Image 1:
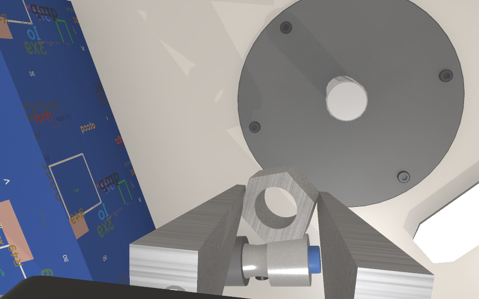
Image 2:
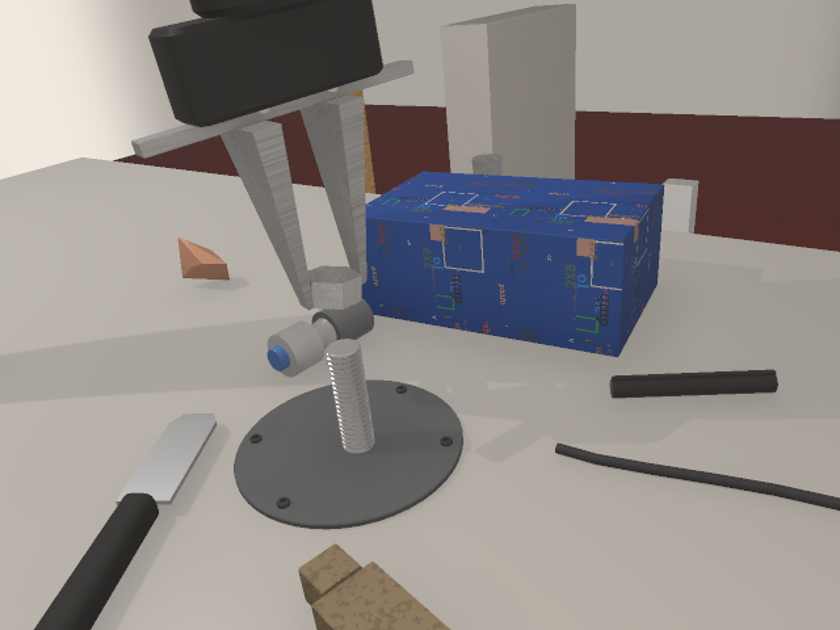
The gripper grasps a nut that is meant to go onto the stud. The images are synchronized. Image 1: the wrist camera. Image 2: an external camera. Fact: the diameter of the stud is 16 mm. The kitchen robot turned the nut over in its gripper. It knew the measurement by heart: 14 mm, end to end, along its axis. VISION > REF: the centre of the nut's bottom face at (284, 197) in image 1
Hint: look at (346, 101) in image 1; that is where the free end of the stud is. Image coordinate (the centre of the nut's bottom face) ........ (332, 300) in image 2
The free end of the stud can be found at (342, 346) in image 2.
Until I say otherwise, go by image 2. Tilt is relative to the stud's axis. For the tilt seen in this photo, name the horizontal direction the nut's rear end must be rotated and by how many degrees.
Left, 7°
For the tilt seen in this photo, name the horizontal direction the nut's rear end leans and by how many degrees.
Right, 7°
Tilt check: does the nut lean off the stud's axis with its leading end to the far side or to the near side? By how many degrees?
4 deg to the near side
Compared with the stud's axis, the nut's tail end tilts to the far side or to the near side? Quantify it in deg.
4 deg to the far side
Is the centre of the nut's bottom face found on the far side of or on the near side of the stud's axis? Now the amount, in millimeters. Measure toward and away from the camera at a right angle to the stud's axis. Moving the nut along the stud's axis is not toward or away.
45.0 mm to the far side
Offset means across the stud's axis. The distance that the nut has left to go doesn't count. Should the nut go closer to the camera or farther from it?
Closer
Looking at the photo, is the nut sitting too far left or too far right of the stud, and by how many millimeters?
Too far left, 1.1 mm
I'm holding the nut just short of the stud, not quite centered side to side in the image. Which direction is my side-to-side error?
Leftward.
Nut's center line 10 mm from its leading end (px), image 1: (277, 205)
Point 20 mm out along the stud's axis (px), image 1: (349, 106)
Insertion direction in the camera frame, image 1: [0.19, -0.20, 0.96]
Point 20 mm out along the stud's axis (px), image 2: (335, 306)
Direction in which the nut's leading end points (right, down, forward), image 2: [-0.02, 0.93, 0.38]
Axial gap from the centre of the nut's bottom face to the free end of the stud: 2.9 mm
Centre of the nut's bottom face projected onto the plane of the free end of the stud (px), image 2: (333, 305)
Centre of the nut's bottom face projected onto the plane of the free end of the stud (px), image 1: (284, 195)
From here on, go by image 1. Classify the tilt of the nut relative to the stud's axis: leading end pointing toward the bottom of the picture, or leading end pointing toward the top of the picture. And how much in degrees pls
1 deg down
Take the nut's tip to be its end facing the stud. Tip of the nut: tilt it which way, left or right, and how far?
8° to the left
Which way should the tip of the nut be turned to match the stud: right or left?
Left
